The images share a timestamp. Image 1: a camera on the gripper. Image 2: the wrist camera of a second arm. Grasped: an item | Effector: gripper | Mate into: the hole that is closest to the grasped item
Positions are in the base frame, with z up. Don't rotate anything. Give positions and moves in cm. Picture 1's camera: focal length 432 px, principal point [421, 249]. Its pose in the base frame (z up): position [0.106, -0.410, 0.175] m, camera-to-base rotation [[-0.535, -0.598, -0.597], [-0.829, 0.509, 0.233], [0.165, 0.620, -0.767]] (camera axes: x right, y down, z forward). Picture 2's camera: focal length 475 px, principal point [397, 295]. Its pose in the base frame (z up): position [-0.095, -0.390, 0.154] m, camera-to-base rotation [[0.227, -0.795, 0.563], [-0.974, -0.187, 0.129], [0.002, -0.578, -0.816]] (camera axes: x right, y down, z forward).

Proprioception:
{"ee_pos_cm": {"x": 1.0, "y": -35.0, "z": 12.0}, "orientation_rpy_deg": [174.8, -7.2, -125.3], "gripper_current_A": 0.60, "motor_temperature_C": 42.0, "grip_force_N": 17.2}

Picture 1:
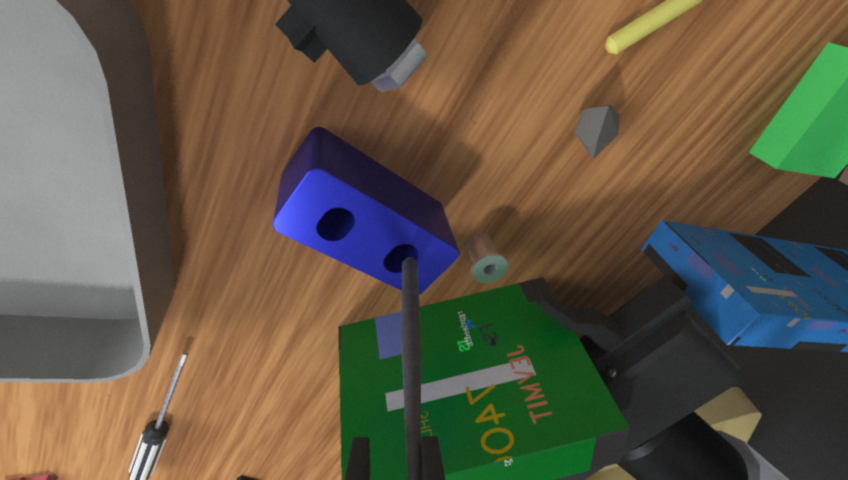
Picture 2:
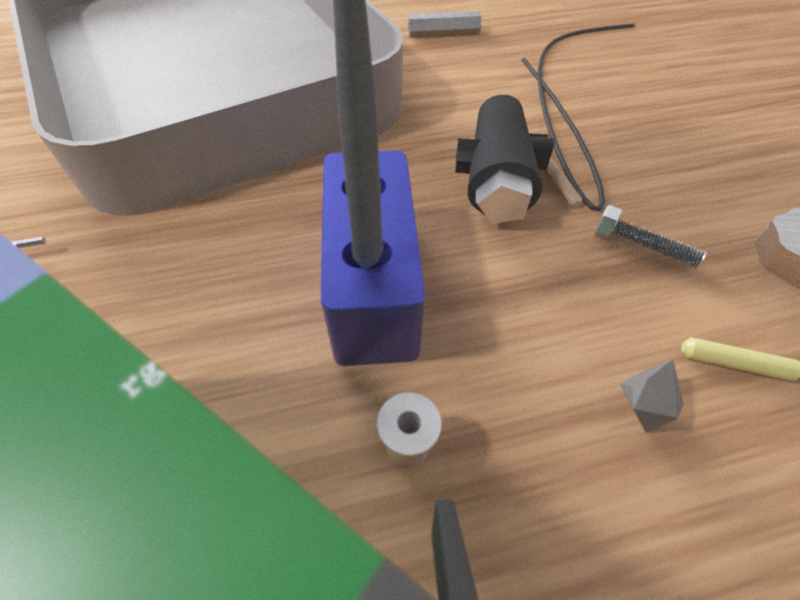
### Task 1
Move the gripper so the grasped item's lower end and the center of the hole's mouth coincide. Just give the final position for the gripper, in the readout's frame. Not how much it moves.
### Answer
{"x": 1.4, "y": -34.8, "z": 11.9}
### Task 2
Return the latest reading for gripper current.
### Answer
0.60 A
